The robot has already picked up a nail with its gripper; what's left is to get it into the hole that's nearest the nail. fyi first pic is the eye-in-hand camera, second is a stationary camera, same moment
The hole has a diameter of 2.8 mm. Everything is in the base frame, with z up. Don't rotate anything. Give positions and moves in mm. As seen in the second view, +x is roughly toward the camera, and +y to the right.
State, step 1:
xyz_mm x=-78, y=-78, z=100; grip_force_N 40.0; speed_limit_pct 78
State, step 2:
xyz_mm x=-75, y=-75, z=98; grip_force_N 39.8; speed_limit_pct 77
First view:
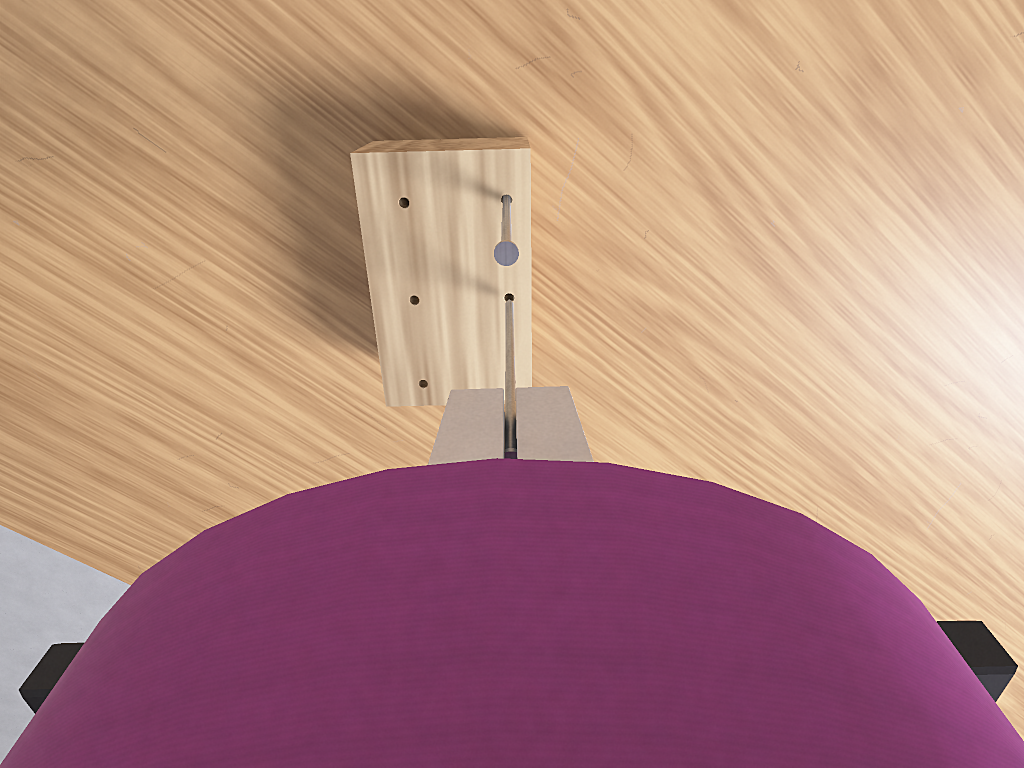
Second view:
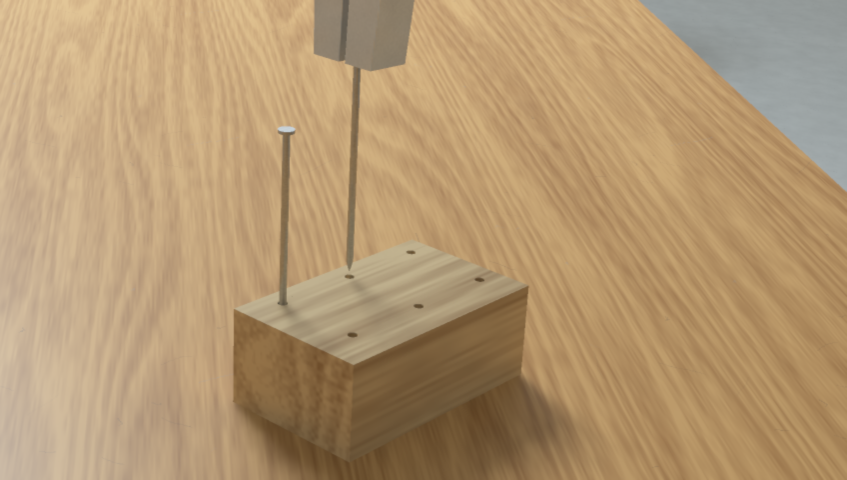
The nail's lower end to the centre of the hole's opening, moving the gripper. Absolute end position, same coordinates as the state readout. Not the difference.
x=-75, y=-75, z=96

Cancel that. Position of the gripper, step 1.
x=-78, y=-78, z=100

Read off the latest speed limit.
77%
